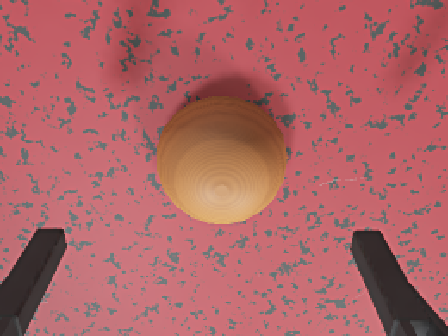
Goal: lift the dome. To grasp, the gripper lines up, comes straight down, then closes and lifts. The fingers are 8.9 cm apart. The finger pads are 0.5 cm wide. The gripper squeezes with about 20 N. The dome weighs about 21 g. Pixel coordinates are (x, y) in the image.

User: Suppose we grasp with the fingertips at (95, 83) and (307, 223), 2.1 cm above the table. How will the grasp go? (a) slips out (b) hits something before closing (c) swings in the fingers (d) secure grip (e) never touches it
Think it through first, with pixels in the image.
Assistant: Way in: clear.
The fingers overlap it by 0.4 cm from their tips.
They meet a corner or a slope.
That's too steep for friction to hold.
Answer: a
